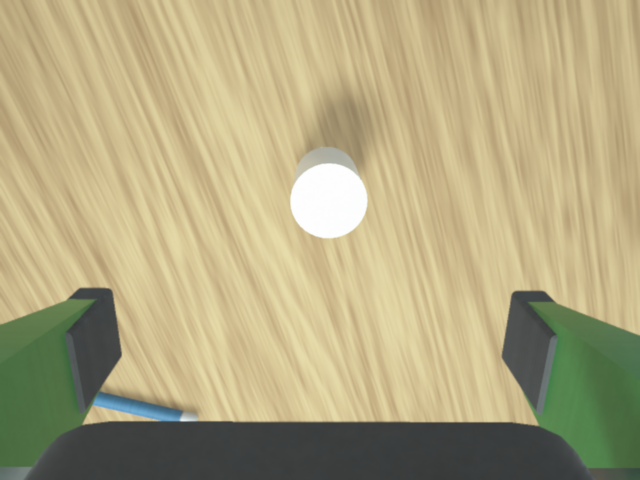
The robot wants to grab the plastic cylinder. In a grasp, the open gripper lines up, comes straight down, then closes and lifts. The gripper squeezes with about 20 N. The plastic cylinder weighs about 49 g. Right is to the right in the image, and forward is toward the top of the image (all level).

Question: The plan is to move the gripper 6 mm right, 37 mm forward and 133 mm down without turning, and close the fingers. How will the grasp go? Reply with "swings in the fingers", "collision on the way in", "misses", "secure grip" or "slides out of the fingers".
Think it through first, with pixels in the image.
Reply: Open fingertips: [224, 121] and [427, 124]
Their height above the table: 31 mm
Way in: clear.
Between the pads: nothing. They close 8 mm to the side of it.
Answer: misses

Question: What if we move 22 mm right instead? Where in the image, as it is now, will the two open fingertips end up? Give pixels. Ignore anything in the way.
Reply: [204, 324] and [589, 326]

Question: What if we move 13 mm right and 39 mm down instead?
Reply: [200, 265] and [499, 267]

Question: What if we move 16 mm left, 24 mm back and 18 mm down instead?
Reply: [100, 361] and [424, 363]

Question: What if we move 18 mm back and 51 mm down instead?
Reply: [178, 298] and [447, 299]

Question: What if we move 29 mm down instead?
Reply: [153, 277] and [471, 279]

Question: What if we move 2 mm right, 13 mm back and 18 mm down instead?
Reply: [153, 332] and [483, 334]

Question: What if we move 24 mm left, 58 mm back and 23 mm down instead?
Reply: [97, 438] and [390, 439]
